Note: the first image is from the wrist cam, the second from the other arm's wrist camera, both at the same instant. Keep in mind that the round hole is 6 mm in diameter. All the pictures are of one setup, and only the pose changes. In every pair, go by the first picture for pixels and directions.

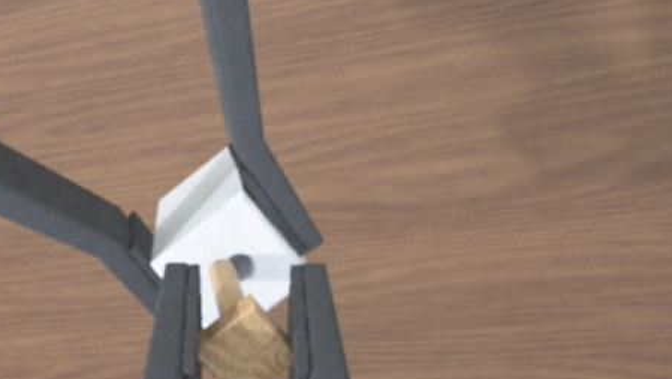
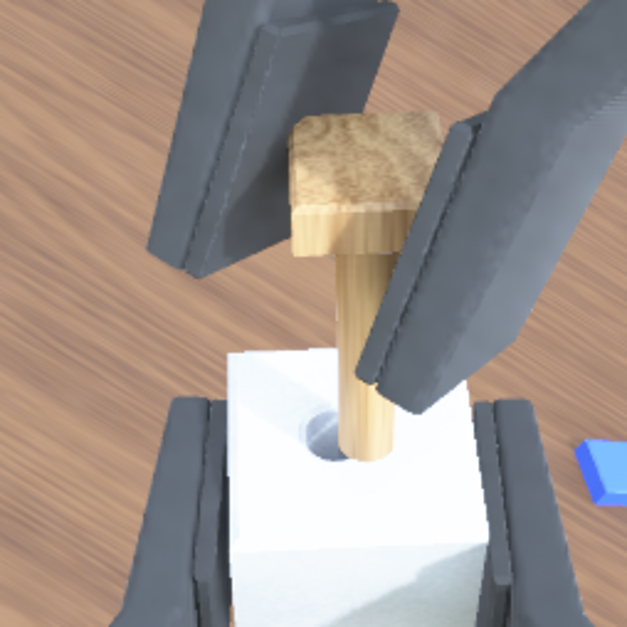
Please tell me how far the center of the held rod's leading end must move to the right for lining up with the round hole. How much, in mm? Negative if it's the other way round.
3.9
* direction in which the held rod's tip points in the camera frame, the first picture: [-0.13, -0.25, 0.96]

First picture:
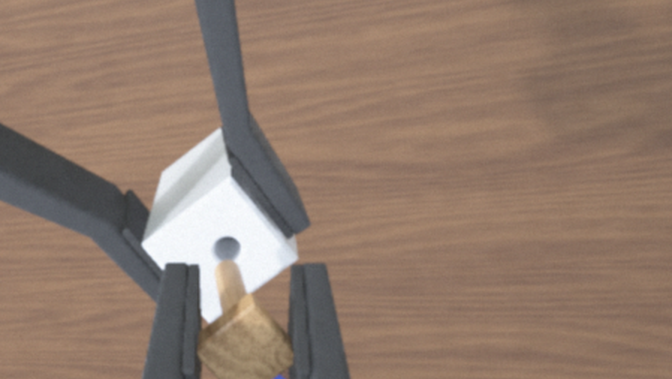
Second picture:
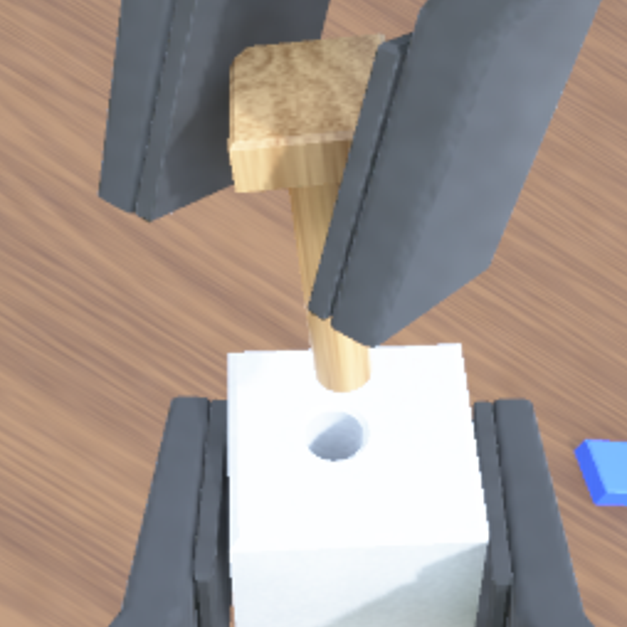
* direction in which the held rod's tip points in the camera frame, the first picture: [-0.09, -0.24, 0.97]

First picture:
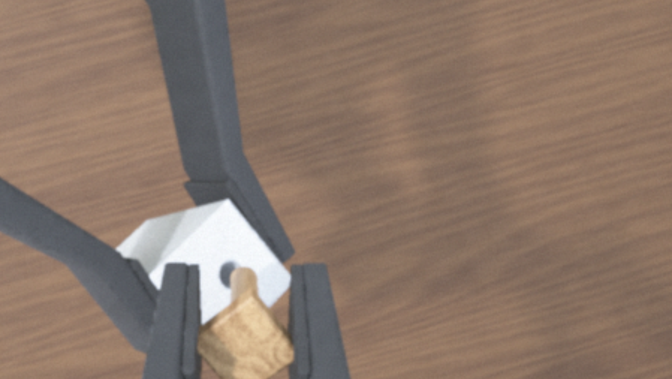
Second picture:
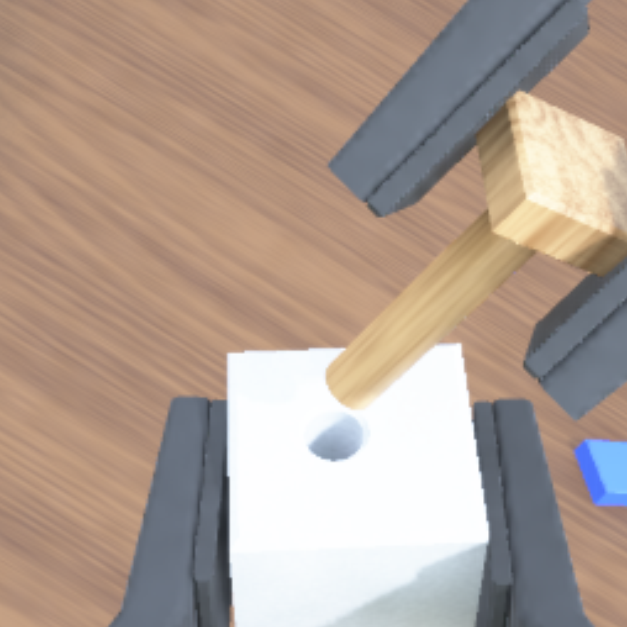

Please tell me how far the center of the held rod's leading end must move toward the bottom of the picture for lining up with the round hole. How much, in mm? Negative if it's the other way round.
-1.0
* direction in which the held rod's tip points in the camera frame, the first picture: [0.02, -0.17, 0.99]

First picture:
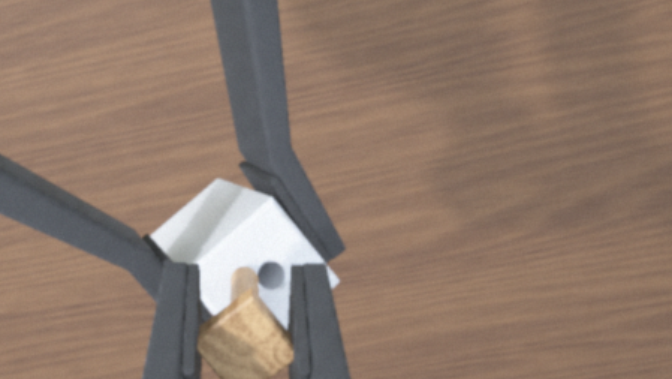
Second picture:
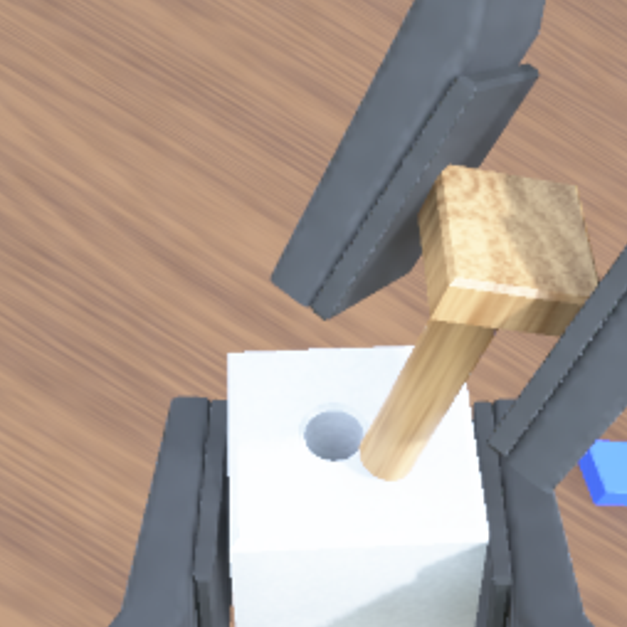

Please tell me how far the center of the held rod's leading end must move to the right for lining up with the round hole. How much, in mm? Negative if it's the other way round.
6.1
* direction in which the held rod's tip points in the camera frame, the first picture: [0.02, -0.17, 0.99]

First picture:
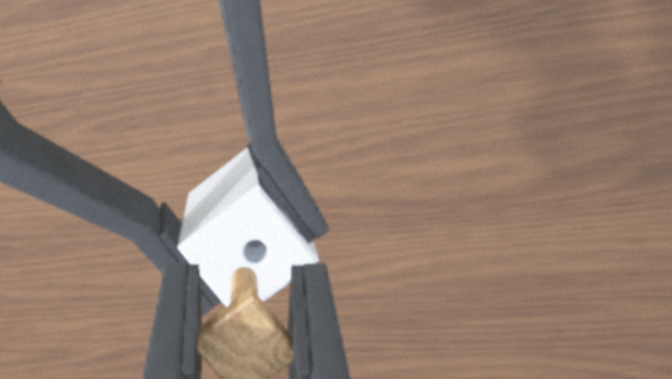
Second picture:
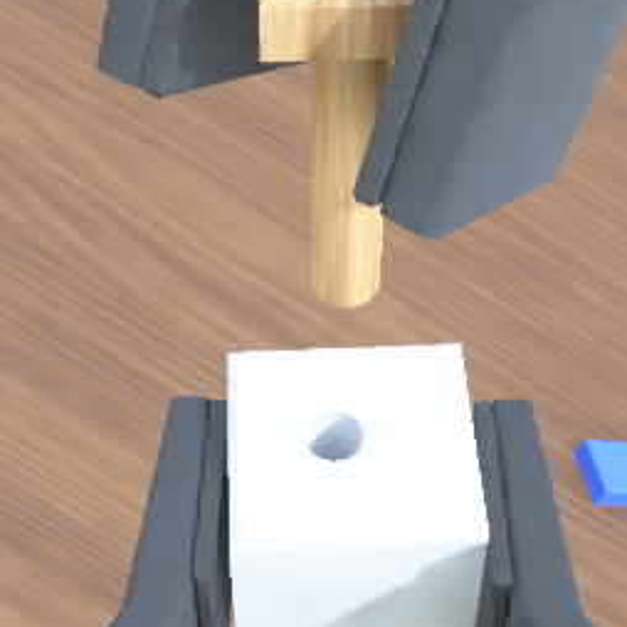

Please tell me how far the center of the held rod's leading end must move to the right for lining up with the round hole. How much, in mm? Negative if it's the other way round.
2.8
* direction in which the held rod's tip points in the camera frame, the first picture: [0.02, -0.17, 0.99]
